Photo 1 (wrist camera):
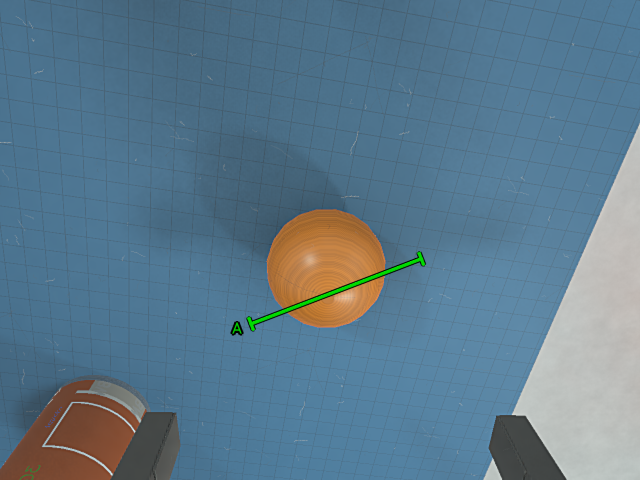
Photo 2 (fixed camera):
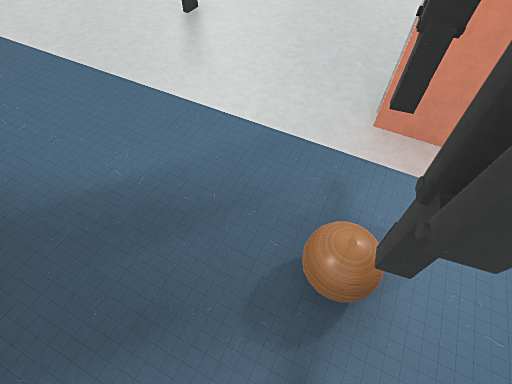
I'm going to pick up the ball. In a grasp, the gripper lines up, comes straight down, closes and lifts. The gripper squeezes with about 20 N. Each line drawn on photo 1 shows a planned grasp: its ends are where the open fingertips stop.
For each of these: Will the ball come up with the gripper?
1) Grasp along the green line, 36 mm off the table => Yes
